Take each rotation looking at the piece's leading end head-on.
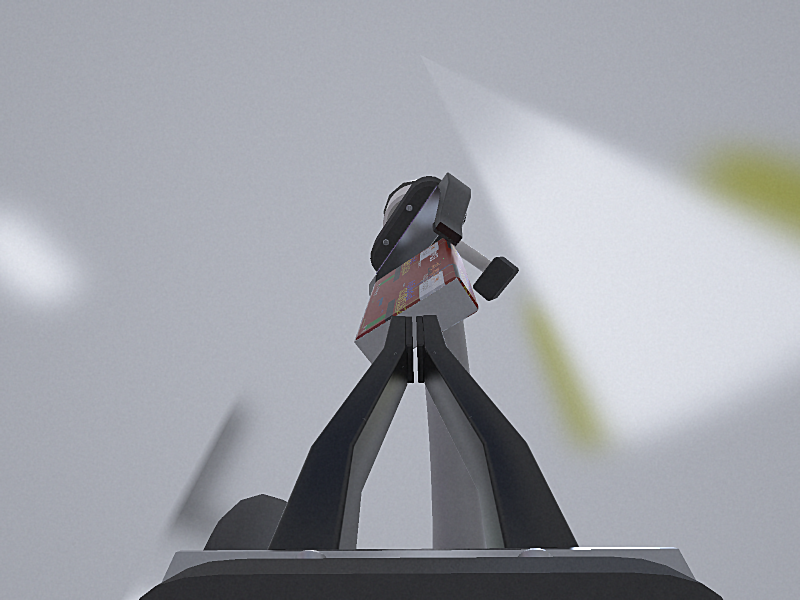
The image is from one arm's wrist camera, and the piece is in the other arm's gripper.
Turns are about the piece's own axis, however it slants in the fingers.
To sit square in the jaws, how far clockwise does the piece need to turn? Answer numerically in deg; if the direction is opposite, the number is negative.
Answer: -21
